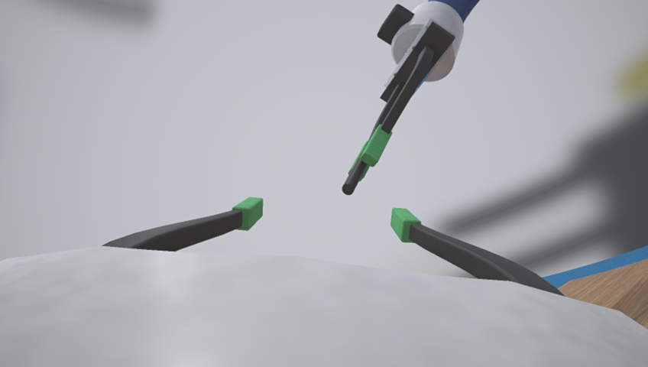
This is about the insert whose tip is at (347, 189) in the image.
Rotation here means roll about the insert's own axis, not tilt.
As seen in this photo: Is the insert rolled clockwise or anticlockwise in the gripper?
anticlockwise
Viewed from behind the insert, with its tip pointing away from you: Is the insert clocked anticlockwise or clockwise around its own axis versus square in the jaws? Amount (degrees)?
clockwise, 10°
